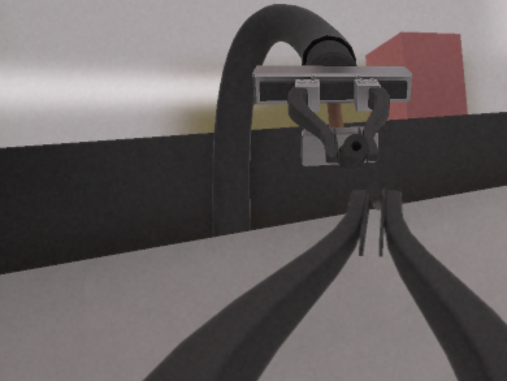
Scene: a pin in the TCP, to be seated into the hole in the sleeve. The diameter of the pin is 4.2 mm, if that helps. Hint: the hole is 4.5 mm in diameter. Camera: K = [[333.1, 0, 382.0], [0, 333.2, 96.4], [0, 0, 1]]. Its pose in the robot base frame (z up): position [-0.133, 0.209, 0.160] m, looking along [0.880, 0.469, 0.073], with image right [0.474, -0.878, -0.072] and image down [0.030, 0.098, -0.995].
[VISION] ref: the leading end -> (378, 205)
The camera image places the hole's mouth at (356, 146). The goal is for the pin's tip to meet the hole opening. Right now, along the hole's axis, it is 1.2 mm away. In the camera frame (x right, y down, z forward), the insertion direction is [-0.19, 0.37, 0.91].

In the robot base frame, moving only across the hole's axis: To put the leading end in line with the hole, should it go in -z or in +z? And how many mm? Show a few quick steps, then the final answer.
Move right ≈ -10.1 mm, along [0.62, -0.77, -0.13]
Move down in the image ≈ -25.2 mm, along [-0.30, -0.09, -0.95]
z: -10.1 × -0.13 + -25.2 × -0.95 = 25.3 mm
Answer: +z, 25.3 mm
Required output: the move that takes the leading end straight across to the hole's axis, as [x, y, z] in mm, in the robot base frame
[1.4, 10.0, 25.2]
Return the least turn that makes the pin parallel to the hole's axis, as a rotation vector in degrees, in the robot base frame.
[4, 1, 11]
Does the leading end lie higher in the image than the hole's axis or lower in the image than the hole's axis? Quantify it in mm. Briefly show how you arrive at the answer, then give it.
Leading end at (378, 205), hole at (356, 146)
Gap along the axis ≈ 1.2 mm
Pushed straight in, it lands at (378, 205)
Its miss has a component of 58.5 px down in the image
Scale that way ≈ 2.32 px/mm
Offset = 58.5 / 2.32 = 25.2 mm
Answer: lower, 25.2 mm
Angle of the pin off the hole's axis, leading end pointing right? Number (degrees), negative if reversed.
12
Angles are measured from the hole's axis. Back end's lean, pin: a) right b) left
b
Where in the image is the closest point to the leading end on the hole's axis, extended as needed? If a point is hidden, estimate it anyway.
(356, 145)
